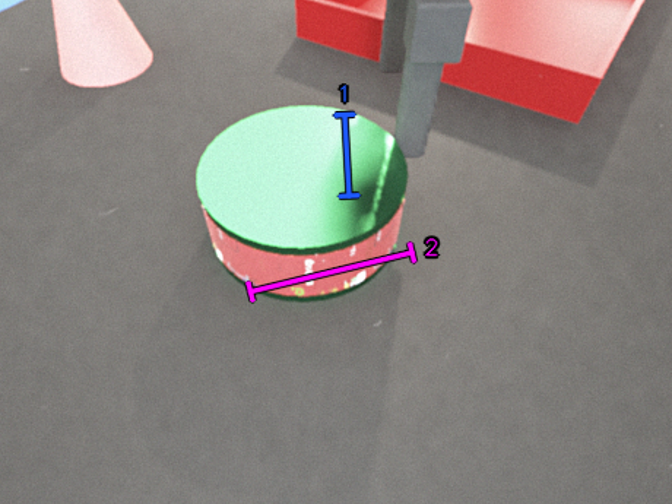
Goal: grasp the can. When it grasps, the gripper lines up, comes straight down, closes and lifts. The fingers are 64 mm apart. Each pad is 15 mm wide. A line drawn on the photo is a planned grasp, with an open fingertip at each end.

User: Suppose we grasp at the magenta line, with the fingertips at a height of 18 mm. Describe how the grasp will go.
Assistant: It slips out as the fingers close.
